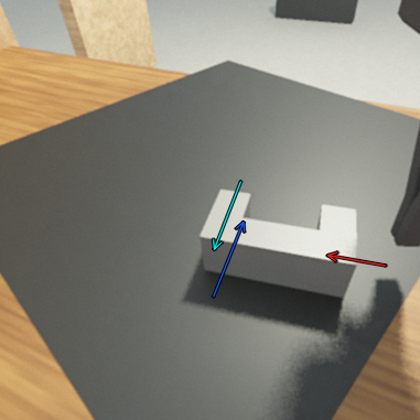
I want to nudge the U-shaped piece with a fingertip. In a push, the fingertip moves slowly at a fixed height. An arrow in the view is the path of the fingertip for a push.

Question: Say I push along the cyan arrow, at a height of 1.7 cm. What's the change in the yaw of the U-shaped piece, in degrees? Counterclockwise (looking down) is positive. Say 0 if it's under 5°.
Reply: 42
